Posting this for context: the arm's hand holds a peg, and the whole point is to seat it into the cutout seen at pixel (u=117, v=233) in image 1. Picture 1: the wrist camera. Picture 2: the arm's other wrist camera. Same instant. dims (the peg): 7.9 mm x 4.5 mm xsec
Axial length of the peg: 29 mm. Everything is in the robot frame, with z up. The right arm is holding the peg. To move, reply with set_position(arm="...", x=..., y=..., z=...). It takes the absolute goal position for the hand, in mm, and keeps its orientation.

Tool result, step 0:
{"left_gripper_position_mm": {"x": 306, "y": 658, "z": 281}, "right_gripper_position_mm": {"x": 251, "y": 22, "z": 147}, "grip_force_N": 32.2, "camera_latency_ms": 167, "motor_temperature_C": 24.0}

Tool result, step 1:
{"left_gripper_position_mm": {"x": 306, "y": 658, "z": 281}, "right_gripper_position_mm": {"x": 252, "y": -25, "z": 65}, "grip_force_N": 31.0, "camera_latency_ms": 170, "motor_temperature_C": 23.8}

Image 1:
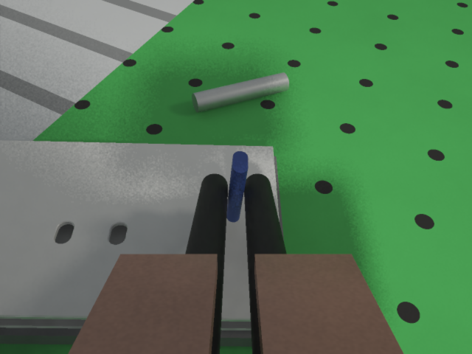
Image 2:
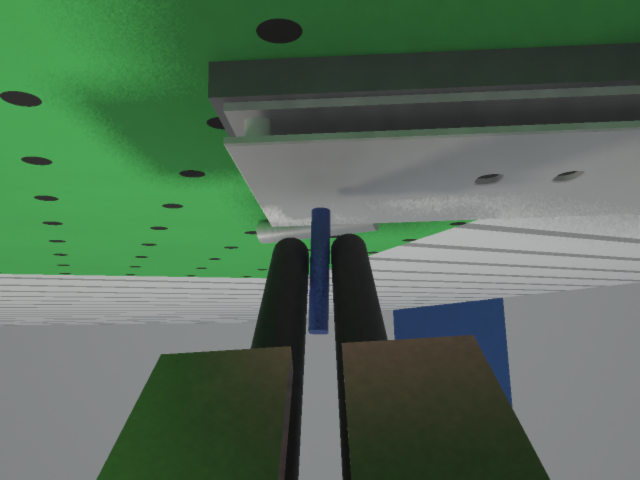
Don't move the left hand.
set_position(arm="left", x=306, y=658, z=281)

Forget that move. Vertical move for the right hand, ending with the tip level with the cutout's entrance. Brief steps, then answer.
Now at {"x": 252, "y": -25, "z": 65}
Move by {"x": 0, "y": 0, "z": -5}
x: 252 + 0 = 252
y: -25 + 0 = -25
z: 65 - 5 = 60
Final answer: set_position(arm="right", x=252, y=-25, z=60)
